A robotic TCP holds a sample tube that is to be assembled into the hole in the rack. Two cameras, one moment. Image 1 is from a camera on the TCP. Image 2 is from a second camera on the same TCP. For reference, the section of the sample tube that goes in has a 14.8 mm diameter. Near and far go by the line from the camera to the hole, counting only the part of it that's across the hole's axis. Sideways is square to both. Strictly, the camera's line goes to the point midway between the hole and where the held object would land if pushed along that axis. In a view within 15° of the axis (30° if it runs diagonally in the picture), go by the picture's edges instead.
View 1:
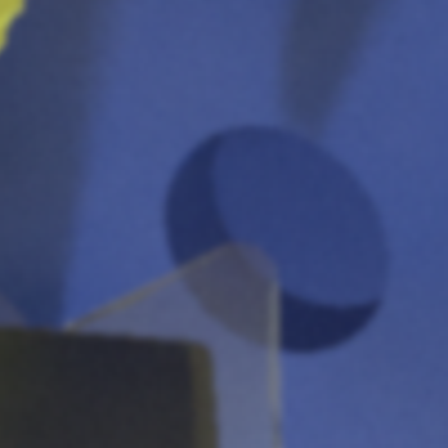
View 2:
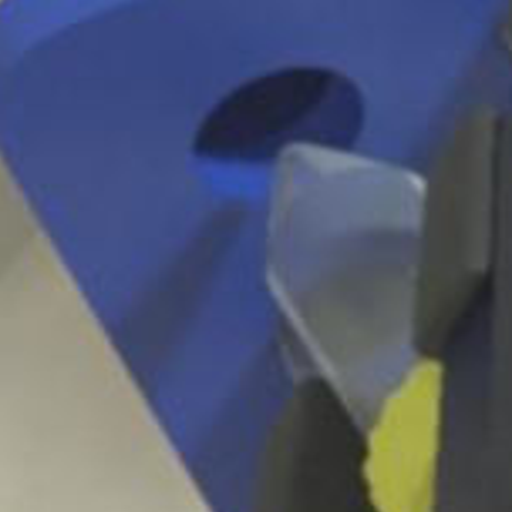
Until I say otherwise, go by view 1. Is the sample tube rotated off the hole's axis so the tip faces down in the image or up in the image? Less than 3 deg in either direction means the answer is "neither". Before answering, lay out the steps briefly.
Tip at [248, 265]
10 mm back along its center line: [184, 371]
If it were straight, that would be at [172, 337]
The difference has a component of 32.7 px down in the image
At about 17.14 px/mm, that's 32.7 / 17.14 = 1.9 mm
Its tail end leans asin(1.9 / 10) = 11° that way, so its tip points up in the image
So: up

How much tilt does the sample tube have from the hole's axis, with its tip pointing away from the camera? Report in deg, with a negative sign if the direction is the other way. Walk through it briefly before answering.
Tip at [248, 265]
10 mm back along its center line: [184, 371]
If it were straight, that would be at [172, 337]
The difference has a component of 18.3 px farther from the camera
At about 13.2 px/mm, that's 18.3 / 13.2 = 1.4 mm
Its tail end leans asin(1.4 / 10) = 8° that way, so its tip points closer to the camera
So: -8

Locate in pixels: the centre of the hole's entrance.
[274, 242]

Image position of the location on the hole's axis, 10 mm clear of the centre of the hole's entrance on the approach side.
[201, 311]

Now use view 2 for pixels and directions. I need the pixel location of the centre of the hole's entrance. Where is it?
[279, 135]

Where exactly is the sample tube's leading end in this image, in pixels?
[295, 162]

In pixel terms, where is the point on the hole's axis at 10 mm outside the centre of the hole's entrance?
[322, 217]

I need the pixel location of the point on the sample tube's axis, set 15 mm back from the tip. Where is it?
[364, 257]

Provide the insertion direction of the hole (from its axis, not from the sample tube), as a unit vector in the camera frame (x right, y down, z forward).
[-0.43, -0.69, 0.58]

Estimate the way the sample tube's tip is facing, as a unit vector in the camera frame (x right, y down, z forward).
[-0.45, -0.51, 0.73]

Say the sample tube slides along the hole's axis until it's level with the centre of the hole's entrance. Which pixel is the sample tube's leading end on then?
[281, 134]

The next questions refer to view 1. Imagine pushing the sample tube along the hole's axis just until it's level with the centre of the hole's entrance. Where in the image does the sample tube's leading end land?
[272, 242]

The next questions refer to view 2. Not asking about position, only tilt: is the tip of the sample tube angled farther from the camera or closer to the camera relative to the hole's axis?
farther
